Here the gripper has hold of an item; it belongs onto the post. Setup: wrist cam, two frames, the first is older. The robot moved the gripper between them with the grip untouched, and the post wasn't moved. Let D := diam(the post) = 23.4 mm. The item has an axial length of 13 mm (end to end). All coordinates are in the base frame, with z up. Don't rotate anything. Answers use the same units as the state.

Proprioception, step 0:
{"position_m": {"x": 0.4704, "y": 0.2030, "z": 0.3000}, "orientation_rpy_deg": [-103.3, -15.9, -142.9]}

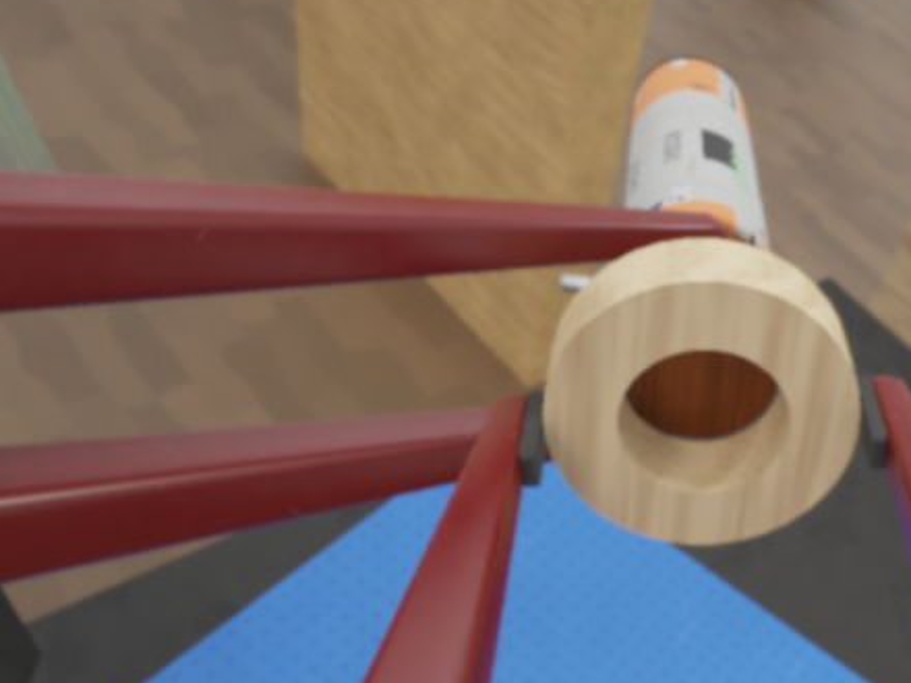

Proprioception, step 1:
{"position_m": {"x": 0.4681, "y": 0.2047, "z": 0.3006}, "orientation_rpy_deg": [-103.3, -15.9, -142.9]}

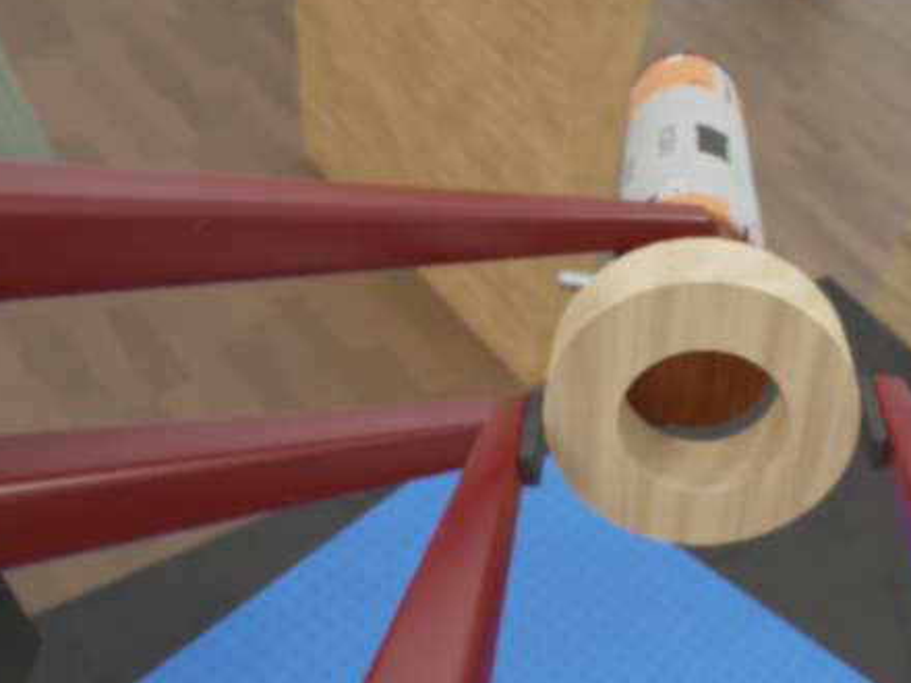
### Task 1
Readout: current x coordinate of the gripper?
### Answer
0.4681 m
